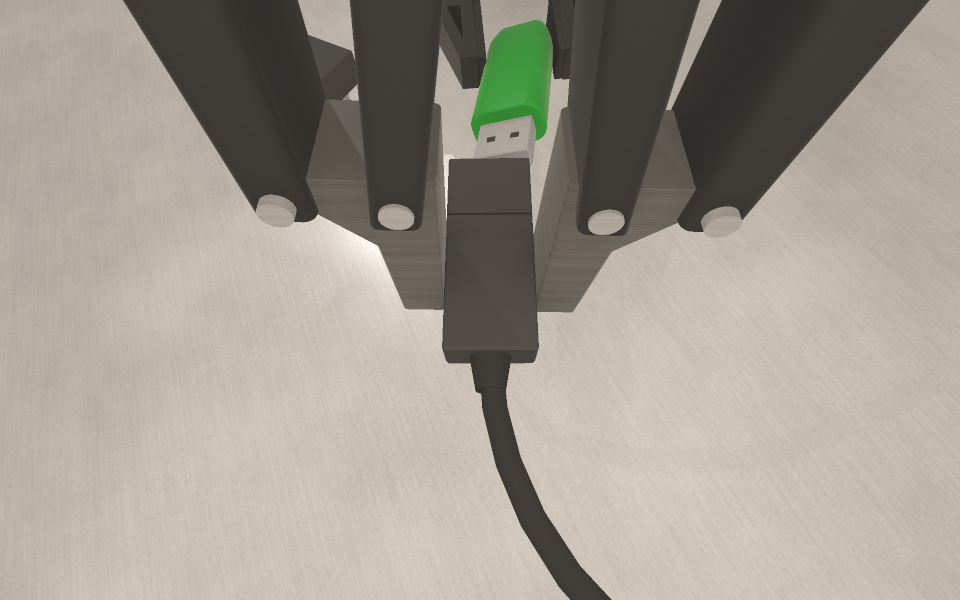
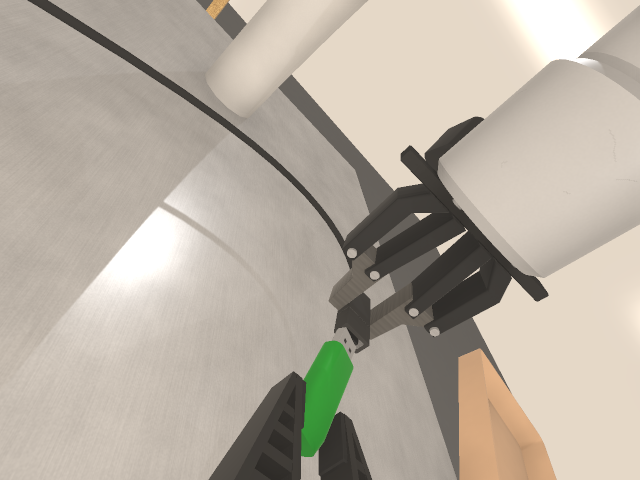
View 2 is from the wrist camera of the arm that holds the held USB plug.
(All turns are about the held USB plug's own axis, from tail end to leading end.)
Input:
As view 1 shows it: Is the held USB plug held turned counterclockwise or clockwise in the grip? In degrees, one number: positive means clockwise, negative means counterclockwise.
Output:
-14.5
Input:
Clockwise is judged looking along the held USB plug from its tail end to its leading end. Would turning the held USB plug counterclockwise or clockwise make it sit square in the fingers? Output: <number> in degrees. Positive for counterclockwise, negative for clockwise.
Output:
+14.5
